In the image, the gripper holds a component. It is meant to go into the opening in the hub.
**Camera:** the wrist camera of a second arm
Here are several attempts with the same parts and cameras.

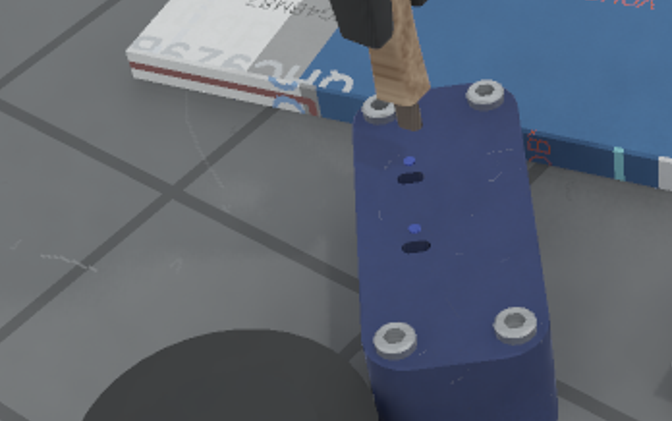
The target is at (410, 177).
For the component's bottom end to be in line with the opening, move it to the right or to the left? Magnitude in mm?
1.5 mm left

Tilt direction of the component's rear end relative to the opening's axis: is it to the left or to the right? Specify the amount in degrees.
2° left

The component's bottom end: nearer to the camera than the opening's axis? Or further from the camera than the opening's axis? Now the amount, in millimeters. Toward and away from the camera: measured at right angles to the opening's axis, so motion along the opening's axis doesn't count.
2.8 mm further

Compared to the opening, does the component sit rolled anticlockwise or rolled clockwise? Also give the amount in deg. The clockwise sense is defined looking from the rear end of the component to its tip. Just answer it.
37° clockwise

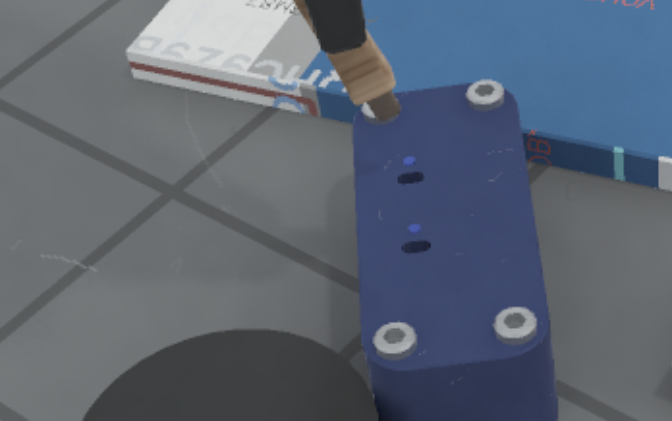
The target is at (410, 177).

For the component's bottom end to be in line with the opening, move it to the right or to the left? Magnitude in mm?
1.7 mm right

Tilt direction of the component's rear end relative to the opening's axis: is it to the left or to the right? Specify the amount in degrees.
16° left

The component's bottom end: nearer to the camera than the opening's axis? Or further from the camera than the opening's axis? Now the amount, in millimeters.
0.3 mm further

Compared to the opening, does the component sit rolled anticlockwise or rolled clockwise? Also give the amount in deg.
8° anticlockwise

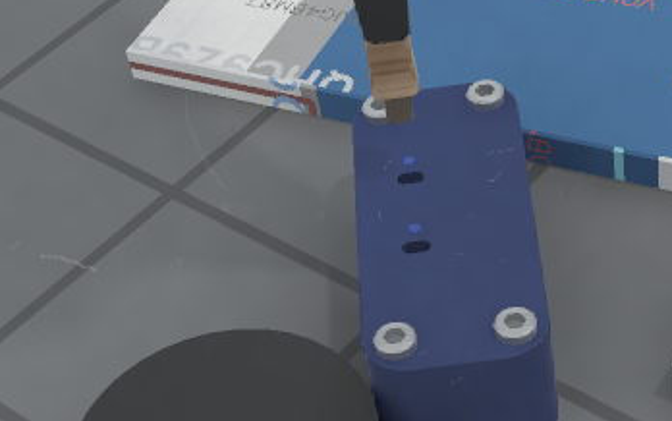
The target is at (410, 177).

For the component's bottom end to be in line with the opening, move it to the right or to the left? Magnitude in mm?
0.0 mm

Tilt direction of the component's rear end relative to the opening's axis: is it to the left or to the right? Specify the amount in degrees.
0°

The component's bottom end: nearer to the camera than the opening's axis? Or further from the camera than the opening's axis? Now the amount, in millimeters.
0.0 mm

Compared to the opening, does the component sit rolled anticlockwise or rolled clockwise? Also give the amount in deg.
0°

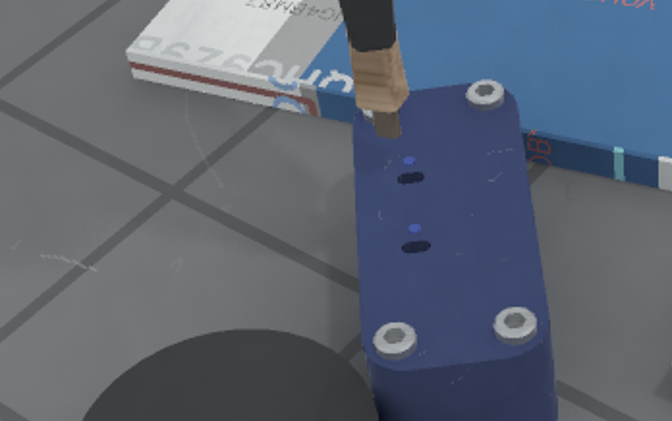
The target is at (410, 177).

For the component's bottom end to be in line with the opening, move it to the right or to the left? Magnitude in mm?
2.4 mm right

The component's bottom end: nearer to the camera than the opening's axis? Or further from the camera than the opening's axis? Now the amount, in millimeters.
2.6 mm further

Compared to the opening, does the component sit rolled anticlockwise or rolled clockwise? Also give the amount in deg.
25° clockwise

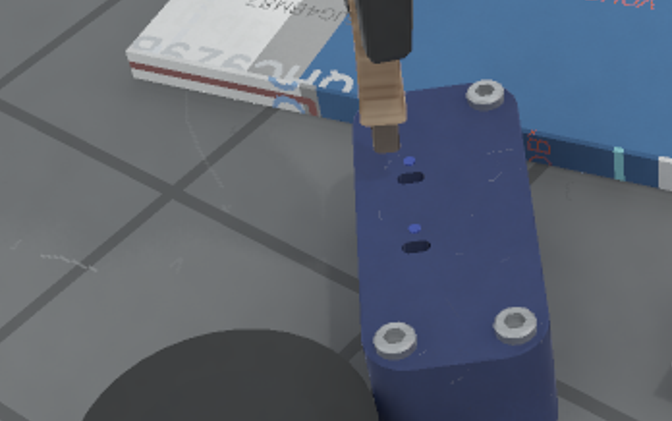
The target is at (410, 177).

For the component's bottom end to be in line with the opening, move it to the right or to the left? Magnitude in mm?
3.1 mm right

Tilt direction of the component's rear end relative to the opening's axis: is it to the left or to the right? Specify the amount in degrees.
4° right

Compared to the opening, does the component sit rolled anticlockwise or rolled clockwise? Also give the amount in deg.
1° clockwise

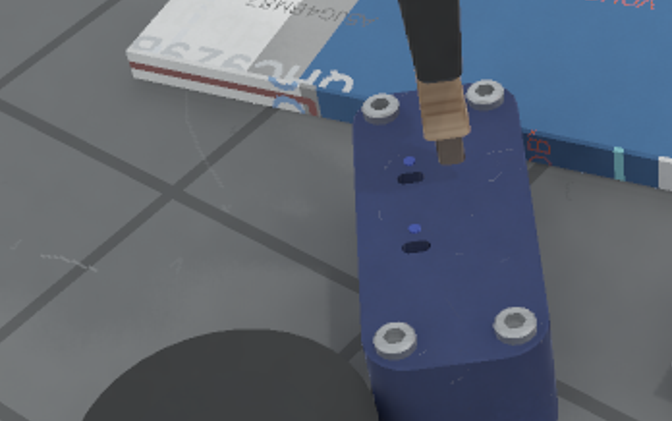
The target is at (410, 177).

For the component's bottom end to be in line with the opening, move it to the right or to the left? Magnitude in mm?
7.5 mm left

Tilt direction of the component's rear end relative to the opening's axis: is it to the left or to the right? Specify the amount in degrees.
1° left

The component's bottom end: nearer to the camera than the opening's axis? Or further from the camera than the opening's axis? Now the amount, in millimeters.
2.1 mm nearer

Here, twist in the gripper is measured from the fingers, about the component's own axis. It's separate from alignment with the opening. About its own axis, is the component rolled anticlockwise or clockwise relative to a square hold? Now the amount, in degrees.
0°

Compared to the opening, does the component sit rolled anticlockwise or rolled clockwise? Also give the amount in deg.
0°

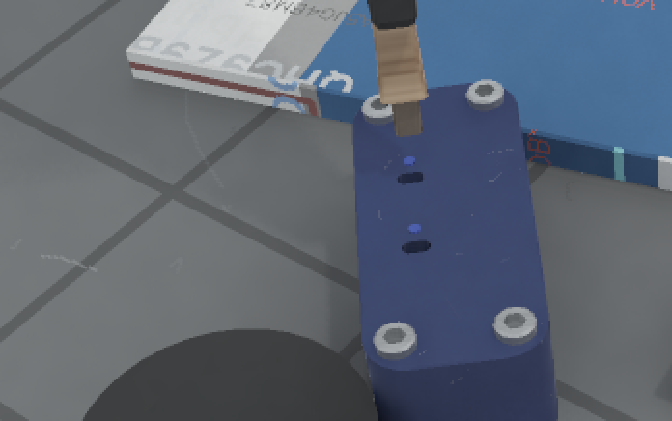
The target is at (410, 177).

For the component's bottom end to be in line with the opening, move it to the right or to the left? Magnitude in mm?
1.1 mm left

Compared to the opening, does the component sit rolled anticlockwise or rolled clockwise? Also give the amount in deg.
0°

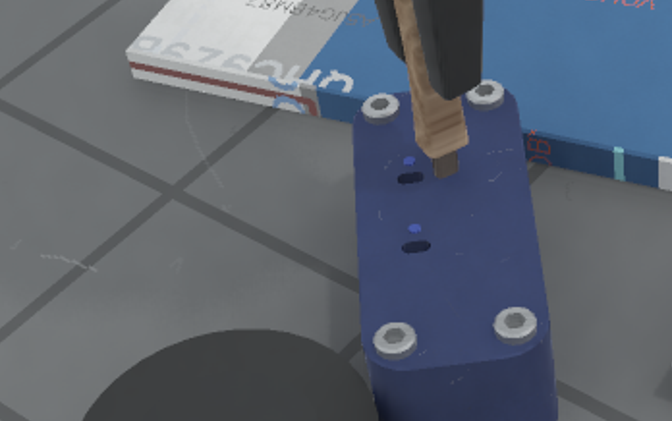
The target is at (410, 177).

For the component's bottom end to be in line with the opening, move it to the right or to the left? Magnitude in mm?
6.3 mm left

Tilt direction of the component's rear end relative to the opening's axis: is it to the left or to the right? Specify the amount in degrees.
0°

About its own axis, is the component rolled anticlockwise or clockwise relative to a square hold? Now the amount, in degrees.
4° clockwise

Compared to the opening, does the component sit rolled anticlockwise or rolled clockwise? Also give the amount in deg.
24° anticlockwise
